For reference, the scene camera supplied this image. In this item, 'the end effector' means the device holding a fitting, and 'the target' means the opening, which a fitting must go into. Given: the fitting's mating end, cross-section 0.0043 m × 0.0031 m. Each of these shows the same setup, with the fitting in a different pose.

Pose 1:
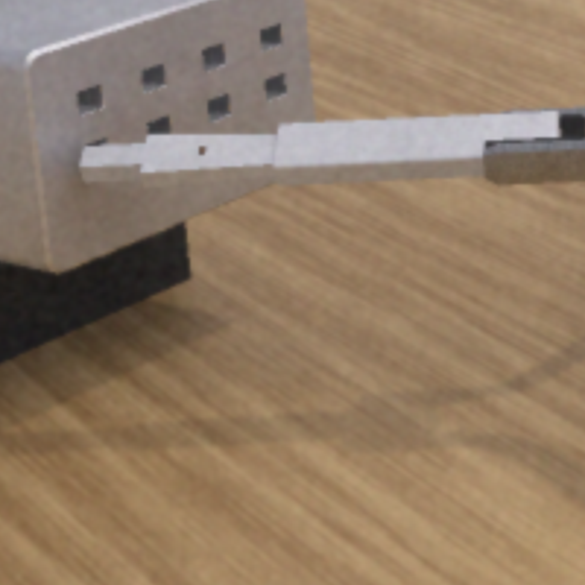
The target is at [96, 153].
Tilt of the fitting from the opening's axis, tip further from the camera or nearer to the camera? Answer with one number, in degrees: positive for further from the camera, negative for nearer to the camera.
-32
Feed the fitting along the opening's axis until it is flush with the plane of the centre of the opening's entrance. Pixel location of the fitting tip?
[75, 163]

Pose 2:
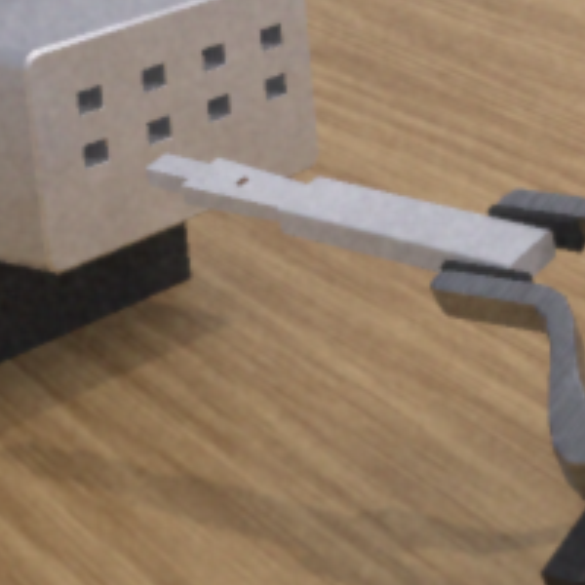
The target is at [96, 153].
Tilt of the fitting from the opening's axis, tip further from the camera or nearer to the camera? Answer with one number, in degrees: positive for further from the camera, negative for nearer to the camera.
0
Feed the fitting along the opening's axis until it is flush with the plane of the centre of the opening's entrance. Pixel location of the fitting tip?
[101, 159]

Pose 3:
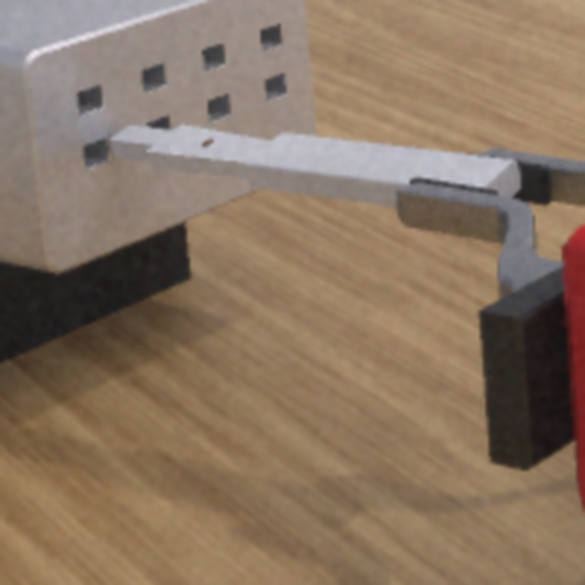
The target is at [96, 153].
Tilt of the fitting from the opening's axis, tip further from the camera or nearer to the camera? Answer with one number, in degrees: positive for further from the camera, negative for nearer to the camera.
-2
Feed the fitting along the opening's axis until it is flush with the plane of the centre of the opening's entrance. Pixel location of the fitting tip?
[116, 140]

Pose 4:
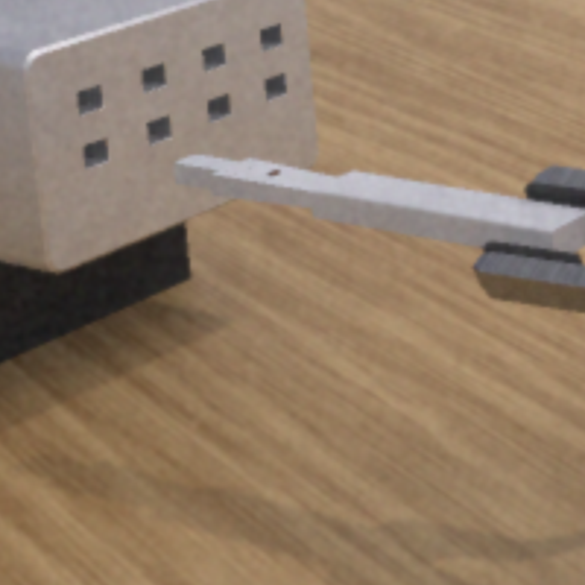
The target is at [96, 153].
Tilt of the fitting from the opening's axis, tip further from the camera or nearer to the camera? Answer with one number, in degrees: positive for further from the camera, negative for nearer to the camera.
0
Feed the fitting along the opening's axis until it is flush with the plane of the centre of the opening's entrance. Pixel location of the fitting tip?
[95, 153]

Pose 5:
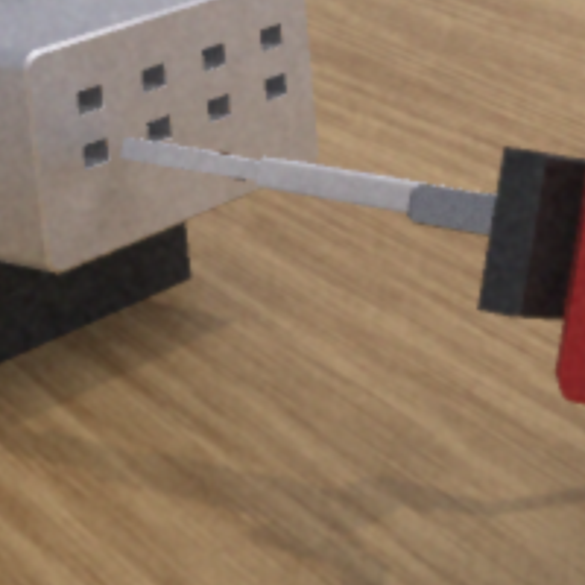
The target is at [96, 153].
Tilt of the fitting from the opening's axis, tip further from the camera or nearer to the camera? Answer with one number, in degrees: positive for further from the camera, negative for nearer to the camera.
-2
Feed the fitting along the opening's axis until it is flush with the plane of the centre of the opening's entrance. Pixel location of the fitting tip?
[116, 146]

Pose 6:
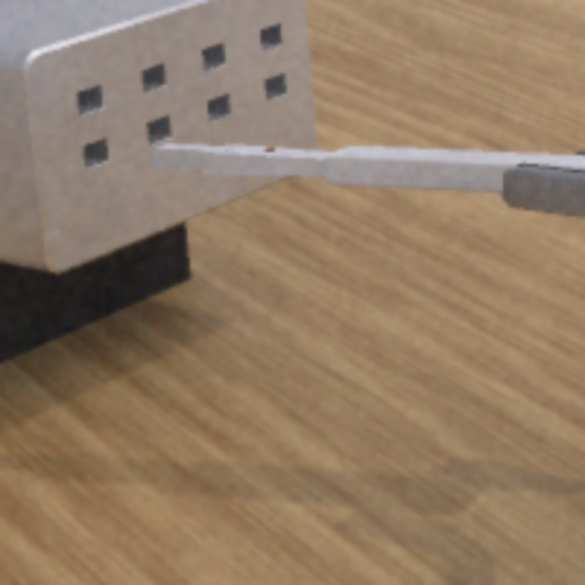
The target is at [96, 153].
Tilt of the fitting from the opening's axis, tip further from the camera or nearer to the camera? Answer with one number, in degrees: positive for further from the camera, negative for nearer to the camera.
-15
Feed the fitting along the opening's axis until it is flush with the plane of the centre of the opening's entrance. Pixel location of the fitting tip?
[88, 144]

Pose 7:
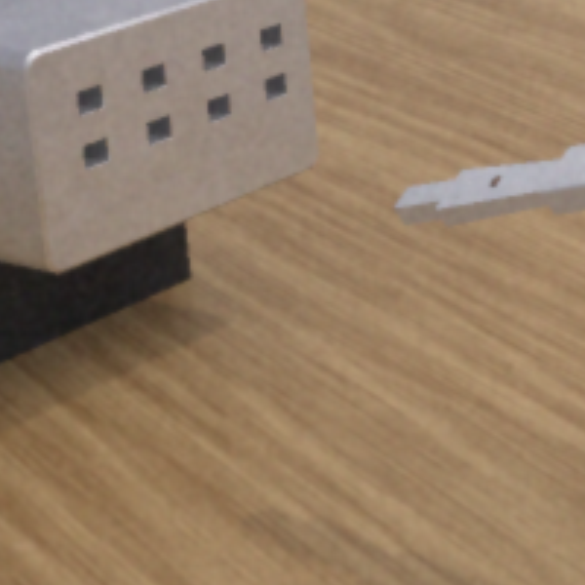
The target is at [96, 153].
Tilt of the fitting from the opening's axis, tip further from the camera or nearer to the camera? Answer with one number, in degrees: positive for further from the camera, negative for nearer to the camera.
+7
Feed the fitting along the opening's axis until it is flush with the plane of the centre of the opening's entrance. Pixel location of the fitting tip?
[101, 153]

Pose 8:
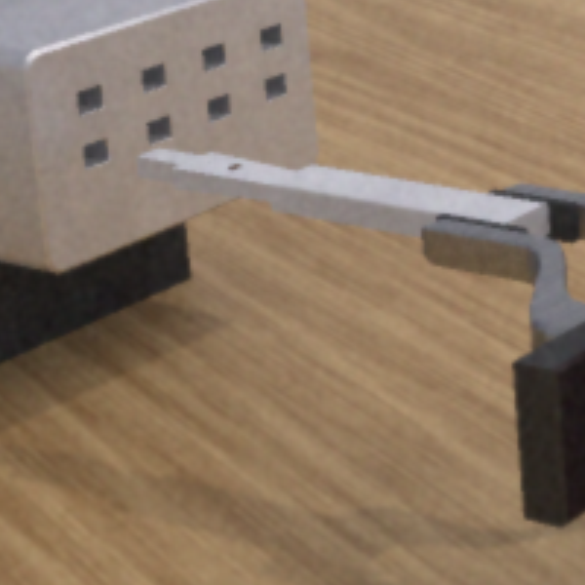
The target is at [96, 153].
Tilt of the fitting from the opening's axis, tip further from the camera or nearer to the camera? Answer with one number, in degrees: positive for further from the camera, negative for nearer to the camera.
0
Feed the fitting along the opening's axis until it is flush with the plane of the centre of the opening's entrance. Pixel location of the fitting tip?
[96, 153]
